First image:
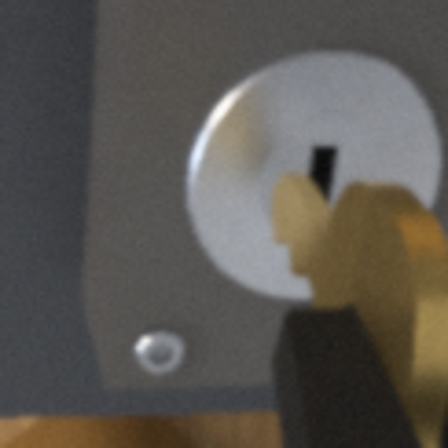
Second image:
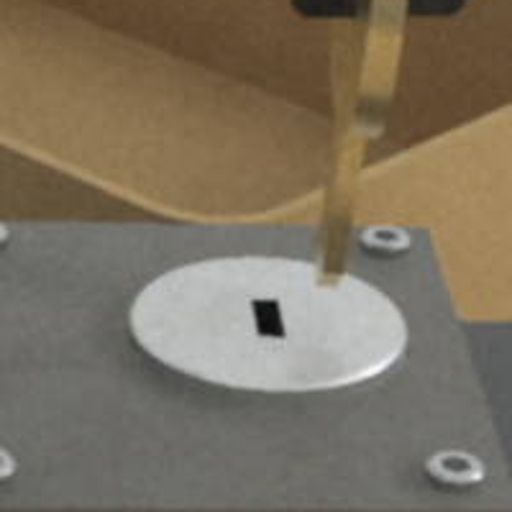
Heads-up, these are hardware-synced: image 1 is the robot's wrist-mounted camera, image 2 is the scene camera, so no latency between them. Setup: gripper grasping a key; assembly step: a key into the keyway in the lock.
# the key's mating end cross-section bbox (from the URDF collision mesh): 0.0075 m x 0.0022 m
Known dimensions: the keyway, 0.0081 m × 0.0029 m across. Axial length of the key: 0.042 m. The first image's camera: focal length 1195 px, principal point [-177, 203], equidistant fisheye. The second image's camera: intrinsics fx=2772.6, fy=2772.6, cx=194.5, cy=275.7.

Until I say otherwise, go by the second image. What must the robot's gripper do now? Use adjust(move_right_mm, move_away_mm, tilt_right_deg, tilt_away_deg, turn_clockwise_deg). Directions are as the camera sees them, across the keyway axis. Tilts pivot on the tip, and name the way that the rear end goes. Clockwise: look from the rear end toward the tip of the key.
adjust(-5.5, -0.5, -3, 3, -1)
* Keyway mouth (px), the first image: [320, 182]
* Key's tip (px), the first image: [282, 198]
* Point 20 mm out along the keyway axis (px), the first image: [387, 273]
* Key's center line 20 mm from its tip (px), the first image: [338, 285]
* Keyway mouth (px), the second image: [268, 318]
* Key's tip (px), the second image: [325, 281]
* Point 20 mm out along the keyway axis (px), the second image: [281, 138]
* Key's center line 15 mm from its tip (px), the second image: [346, 149]
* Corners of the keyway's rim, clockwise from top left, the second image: [250, 299], [278, 300], [286, 337], [257, 337]
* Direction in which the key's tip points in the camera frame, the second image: [-0.11, 0.86, 0.50]
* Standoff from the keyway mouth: 4.5 mm
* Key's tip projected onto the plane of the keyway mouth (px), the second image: [322, 320]
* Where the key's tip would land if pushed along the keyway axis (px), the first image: [270, 180]

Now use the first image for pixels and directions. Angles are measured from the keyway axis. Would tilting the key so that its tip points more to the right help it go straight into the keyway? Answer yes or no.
no

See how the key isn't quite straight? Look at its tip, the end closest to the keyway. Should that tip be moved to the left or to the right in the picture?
Left
